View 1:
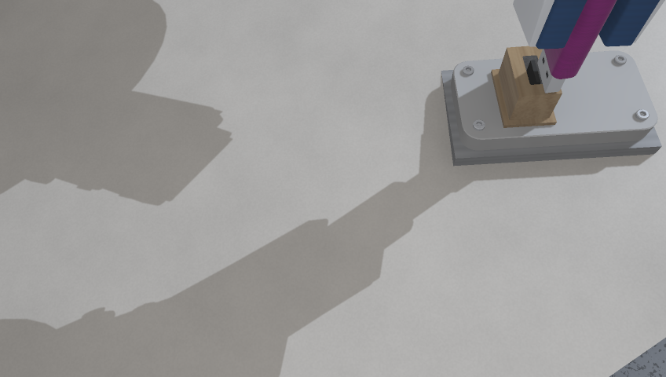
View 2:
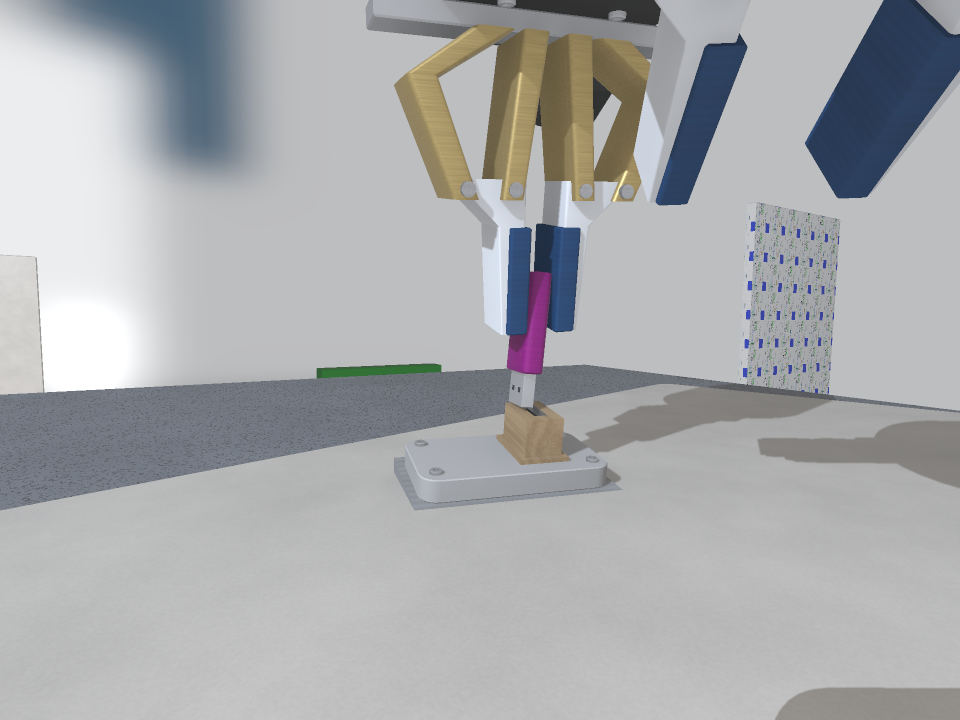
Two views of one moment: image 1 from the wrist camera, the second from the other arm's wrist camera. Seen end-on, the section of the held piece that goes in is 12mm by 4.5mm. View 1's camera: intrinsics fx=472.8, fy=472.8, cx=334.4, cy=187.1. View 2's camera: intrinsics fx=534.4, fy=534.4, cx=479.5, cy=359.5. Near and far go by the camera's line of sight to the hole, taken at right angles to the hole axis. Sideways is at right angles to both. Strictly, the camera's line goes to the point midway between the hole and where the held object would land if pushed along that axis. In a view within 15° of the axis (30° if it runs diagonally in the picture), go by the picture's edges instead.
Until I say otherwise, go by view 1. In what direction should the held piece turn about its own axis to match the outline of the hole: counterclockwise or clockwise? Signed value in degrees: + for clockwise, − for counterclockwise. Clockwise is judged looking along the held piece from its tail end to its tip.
+1
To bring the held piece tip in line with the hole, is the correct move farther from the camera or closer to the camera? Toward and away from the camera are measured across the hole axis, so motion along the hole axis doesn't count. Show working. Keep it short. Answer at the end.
View 1: tip at (548, 76), hole at (533, 69)
View 2: tip at (520, 404), hole at (533, 410)
Let g be the gap along the axis, d the offset away from view 1's camera, and s the offset to the right in view 1
s ≈ 5.1 mm
In view 1 it looks -0.8 mm out along the axis: 0.69 g + 0.72 d - 0.02 s = -0.8
In view 2 it looks 1.6 mm out along the axis: 0.96 g - 0.29 d + 0.03 s = 1.6
Solving: g = 0.9 mm, d = -1.9 mm
Answer: Farther
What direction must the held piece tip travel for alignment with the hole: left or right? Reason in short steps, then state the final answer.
Tip at (548, 76), hole at (533, 69)
Gap along the axis ≈ 0.9 mm
Pushed straight in, it lands at (547, 78)
Its miss has a component of 16.2 px right
Scale that way ≈ 3.2 px/mm
Offset = 16.2 / 3.2 = 5.1 mm
Answer: Left
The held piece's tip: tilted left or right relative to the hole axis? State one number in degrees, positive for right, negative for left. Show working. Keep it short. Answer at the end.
Tip at (548, 76)
10 mm back along its center line: (556, 58)
If it were straight, that would be at (558, 54)
The difference has a component of 0.4 px left
At about 3.47 px/mm, that's 0.4 / 3.47 = 0.1 mm
Its tail end leans asin(0.1 / 10) = 1° that way, so its tip points right
Answer: +1
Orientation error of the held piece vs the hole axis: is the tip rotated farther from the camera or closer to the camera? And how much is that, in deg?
Farther, 8°
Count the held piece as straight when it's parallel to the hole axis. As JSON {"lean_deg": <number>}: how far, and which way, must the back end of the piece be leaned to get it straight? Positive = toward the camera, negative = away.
{"lean_deg": -8}
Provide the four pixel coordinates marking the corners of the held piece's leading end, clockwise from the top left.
(537, 62), (551, 60), (559, 91), (544, 93)
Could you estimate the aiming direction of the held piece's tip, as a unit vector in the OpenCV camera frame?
[0.16, 0.36, 0.92]
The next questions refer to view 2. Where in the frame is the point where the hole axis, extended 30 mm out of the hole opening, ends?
(540, 325)
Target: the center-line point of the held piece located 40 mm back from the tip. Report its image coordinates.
(531, 292)
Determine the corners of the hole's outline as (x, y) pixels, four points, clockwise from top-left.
(520, 405), (533, 404), (547, 415), (534, 416)
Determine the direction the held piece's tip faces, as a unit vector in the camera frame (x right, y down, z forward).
[-0.09, 0.99, 0.08]
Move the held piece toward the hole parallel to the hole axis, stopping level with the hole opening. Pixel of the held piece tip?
(520, 407)
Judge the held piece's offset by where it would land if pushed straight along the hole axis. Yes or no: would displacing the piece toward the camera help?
Yes
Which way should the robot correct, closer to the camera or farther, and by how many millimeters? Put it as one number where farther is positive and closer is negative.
-2.5 mm
